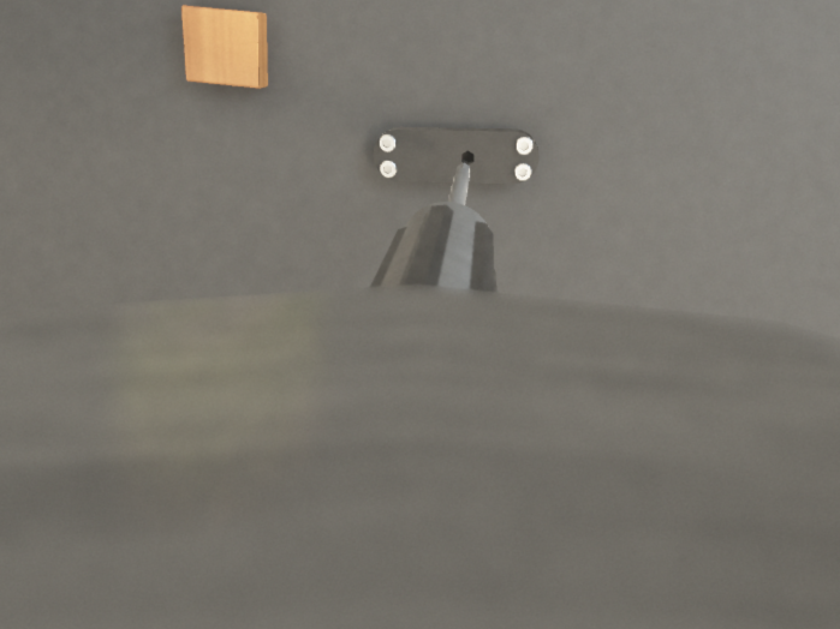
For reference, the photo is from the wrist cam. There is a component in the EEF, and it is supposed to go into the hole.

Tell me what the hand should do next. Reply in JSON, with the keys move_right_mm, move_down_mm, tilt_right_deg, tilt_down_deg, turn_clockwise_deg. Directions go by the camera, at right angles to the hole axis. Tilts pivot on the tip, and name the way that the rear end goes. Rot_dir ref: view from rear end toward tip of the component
{"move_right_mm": 0.1, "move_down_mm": 0.0, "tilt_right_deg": -2, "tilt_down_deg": 0, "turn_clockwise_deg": -2}

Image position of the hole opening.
[467, 157]

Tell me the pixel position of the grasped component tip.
[463, 169]

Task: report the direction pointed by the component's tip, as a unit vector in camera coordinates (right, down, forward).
[0.07, -0.39, 0.92]

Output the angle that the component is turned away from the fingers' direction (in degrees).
6°

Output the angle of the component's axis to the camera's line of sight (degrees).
11°

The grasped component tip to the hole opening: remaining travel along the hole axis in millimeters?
Unclear from nearly end-on: roughly 2 to 27 mm. A look from the side would help.

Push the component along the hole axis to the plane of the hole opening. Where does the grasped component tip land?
[467, 157]
